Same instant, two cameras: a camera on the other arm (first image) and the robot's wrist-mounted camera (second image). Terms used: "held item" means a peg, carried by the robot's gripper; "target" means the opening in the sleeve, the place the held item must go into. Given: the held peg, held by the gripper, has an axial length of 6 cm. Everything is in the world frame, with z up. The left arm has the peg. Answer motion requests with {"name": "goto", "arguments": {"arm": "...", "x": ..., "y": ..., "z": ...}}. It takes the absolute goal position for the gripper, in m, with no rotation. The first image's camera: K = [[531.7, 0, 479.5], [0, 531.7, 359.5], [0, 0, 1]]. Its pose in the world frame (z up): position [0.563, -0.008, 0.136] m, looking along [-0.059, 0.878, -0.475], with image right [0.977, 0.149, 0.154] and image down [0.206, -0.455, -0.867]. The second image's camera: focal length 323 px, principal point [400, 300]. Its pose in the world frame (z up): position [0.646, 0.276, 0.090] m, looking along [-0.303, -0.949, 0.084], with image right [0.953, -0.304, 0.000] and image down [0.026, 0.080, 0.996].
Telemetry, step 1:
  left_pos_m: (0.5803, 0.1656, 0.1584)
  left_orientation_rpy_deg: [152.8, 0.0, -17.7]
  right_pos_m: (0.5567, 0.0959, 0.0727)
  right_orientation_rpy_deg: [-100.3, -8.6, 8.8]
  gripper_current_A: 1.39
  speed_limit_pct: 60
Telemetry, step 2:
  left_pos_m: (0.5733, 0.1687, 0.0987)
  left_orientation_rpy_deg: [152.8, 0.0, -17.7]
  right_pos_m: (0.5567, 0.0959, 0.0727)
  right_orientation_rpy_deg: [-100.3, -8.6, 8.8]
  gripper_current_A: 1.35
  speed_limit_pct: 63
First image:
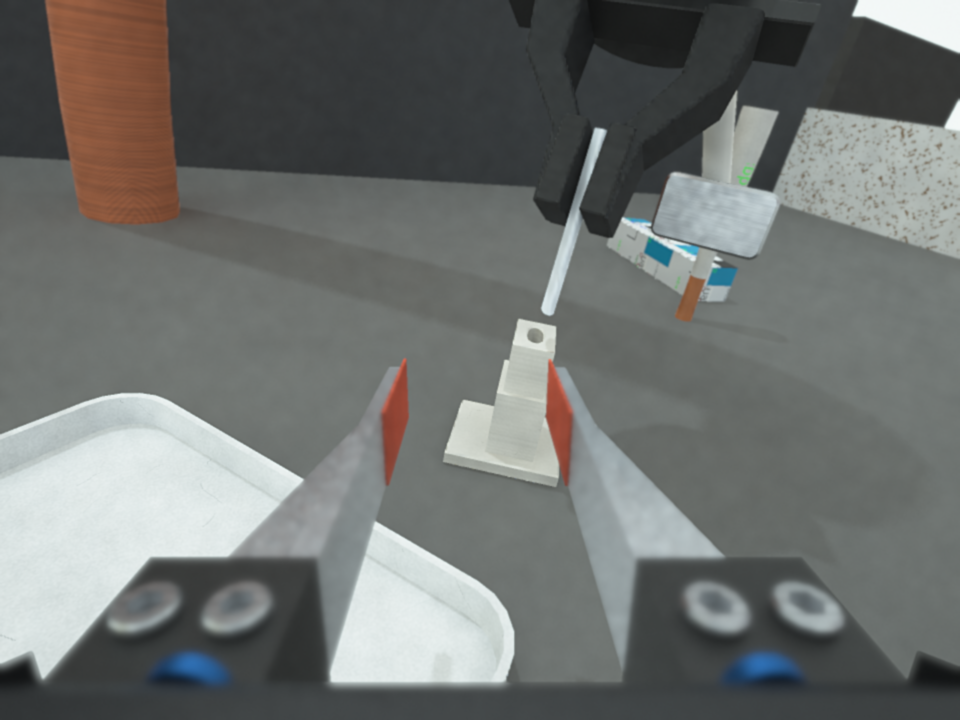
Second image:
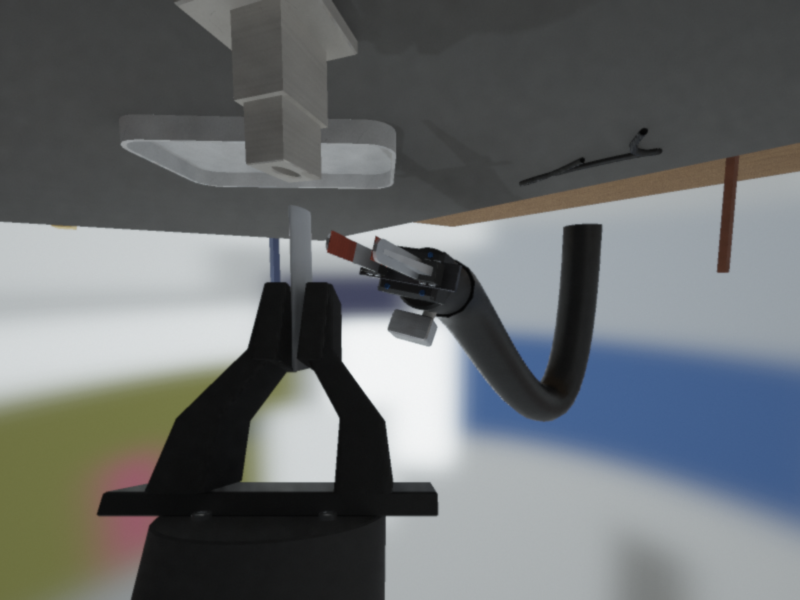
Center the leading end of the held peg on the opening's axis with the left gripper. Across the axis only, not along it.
{"name": "goto", "arguments": {"arm": "left", "x": 0.5713, "y": 0.1734, "z": 0.0987}}
